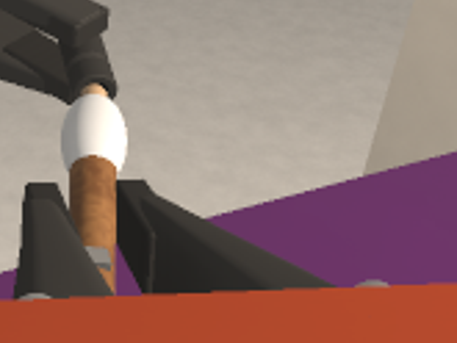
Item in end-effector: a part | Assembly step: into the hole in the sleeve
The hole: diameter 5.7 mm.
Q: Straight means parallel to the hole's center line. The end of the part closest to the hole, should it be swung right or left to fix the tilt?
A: It should be swung left.
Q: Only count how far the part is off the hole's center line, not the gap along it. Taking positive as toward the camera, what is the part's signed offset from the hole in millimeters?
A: +3 mm
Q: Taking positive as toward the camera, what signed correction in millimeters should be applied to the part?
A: -3 mm
